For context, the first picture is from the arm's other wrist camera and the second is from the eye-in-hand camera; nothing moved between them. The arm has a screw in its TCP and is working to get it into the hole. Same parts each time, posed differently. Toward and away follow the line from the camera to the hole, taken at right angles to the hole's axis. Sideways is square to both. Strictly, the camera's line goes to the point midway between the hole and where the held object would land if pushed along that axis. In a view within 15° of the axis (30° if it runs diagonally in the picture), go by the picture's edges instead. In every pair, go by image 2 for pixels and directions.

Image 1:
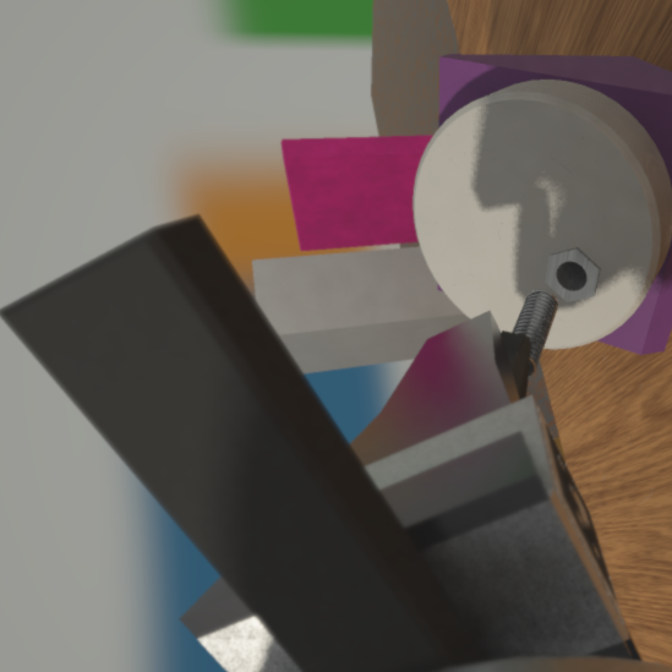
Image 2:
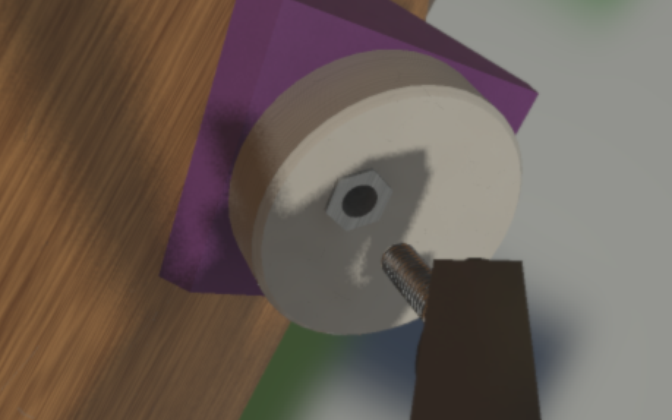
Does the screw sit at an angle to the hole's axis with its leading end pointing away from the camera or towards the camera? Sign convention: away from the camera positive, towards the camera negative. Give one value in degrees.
13
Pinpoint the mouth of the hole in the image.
x=359, y=201
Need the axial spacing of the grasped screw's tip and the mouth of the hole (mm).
23 mm

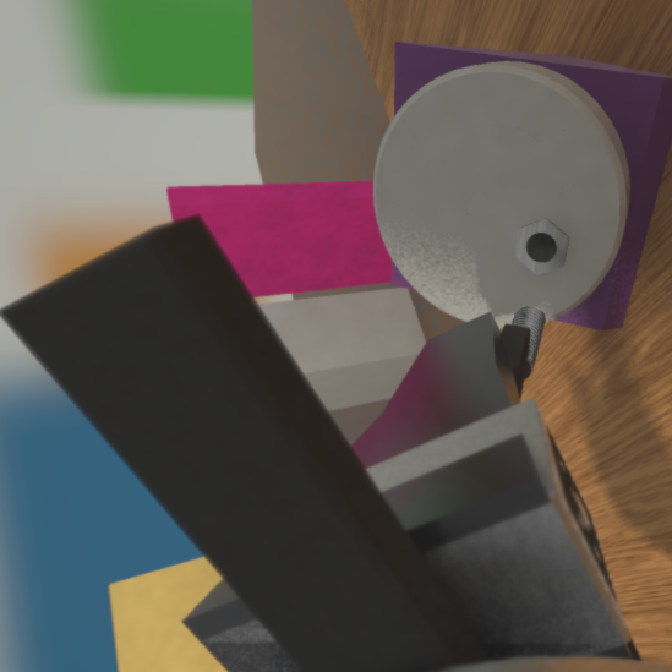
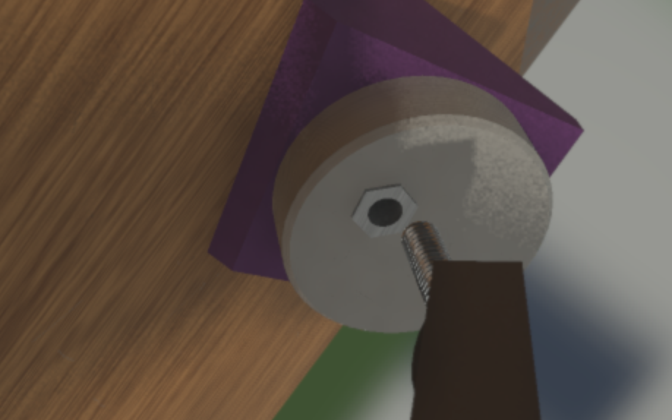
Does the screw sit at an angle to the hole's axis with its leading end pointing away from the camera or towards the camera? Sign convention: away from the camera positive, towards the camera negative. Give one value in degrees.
5
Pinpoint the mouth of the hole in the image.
x=385, y=212
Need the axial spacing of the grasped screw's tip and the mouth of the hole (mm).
26 mm

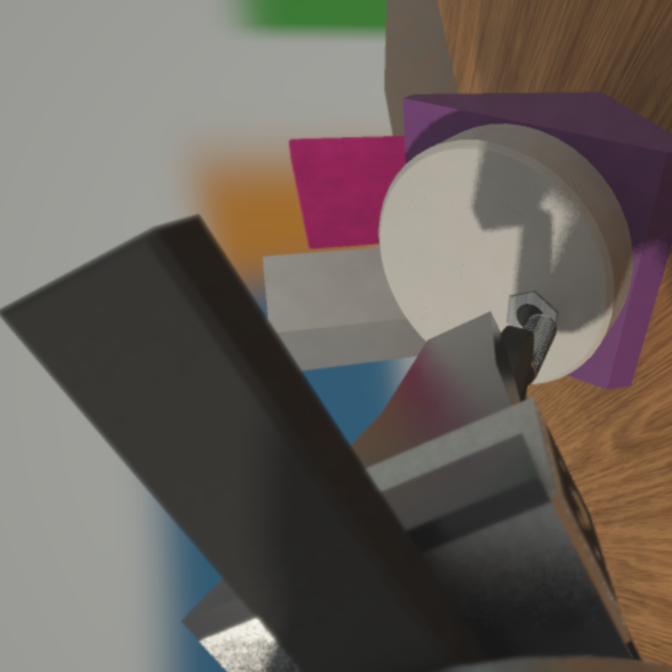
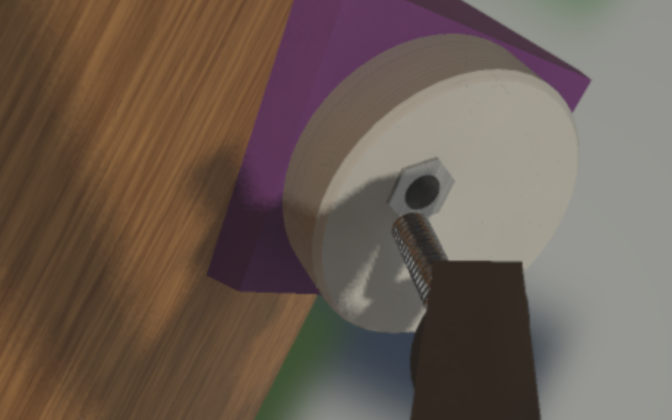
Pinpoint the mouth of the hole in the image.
x=422, y=192
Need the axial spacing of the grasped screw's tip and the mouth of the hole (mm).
10 mm
